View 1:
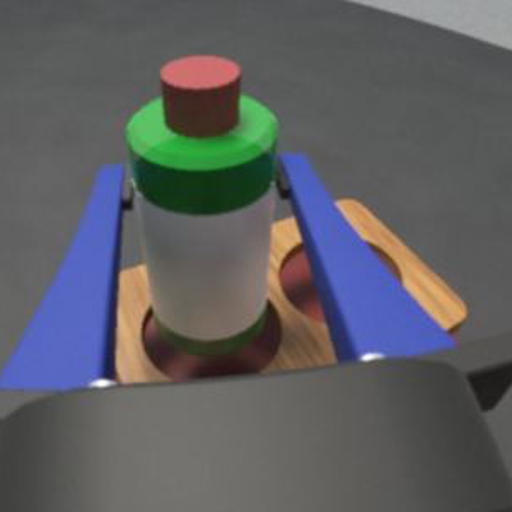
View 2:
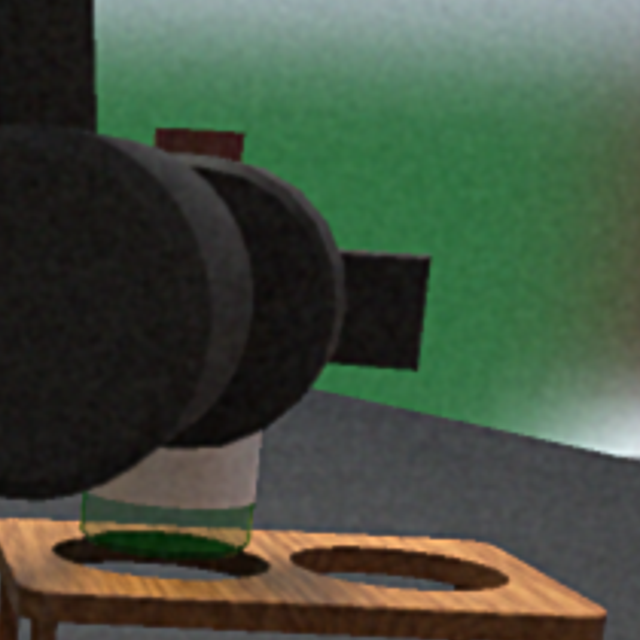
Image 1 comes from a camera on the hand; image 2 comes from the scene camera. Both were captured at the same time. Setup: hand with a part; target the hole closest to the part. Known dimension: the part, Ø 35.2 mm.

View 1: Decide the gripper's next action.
Move the part 4 mm to the near side. Then slide it straight in.
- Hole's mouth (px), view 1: (211, 328)
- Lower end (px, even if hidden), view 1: (209, 314)
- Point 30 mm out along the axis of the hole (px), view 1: (208, 263)
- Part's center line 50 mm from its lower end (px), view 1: (204, 191)
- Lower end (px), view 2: (163, 544)
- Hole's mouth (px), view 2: (160, 556)
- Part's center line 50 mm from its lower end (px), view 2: (185, 300)
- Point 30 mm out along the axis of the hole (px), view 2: (173, 410)
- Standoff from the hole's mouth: 2 mm
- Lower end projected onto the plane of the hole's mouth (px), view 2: (163, 553)
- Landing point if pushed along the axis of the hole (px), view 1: (209, 318)
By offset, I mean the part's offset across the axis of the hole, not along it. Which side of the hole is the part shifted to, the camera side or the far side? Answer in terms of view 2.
The far side, 4 mm.
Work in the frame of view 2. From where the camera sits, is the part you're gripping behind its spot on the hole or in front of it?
Behind
